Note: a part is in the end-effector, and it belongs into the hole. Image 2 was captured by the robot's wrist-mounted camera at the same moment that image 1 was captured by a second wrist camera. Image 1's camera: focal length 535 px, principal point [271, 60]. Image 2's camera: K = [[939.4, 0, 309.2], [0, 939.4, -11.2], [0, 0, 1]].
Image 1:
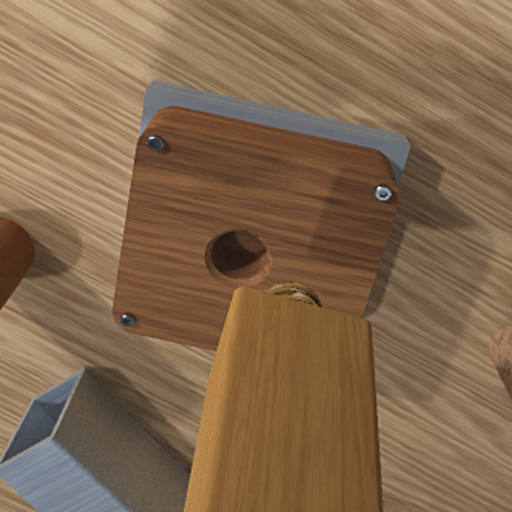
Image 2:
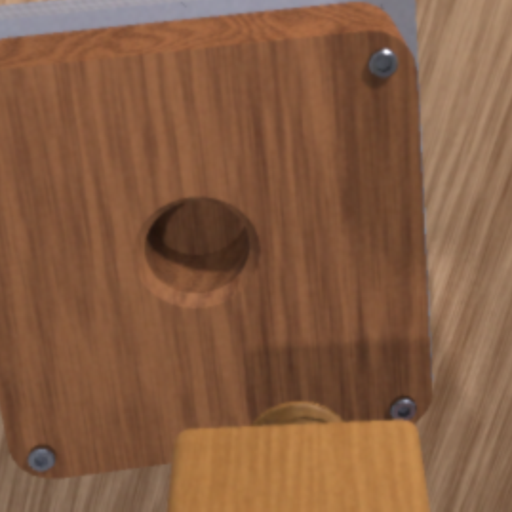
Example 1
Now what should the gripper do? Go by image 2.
Tilt the part's rear end 4 degrees right, pivoting on its tip. Shift the part 14 mm left and 13 mm towards the camera. Then guide it straight in.

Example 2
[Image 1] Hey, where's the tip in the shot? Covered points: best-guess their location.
[290, 305]

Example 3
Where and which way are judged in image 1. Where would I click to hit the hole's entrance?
[238, 259]

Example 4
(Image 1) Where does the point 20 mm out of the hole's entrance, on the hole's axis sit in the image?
[229, 307]

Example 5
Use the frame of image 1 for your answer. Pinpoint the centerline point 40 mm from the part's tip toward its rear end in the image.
[277, 483]

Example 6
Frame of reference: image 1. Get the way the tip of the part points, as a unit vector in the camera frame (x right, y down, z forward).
[0.09, -0.35, 0.93]

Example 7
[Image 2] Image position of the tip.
[298, 445]

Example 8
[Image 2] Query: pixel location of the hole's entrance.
[197, 253]

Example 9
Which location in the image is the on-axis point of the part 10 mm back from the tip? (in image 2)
[299, 501]

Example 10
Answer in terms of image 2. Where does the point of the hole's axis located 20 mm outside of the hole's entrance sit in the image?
[195, 328]

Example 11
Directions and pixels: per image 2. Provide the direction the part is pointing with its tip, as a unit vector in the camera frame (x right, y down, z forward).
[-0.03, -0.27, 0.96]

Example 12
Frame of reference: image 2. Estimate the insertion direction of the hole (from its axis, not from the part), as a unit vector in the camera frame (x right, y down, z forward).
[-0.10, -0.28, 0.95]

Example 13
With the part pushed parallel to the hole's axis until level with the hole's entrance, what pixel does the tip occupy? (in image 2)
[283, 316]

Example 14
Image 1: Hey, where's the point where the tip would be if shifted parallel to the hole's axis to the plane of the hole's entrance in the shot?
[293, 232]
